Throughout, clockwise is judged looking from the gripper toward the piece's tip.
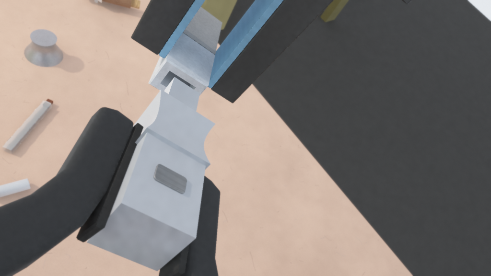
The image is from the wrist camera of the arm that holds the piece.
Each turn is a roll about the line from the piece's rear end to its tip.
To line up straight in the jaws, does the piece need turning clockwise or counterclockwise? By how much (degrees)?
9° clockwise
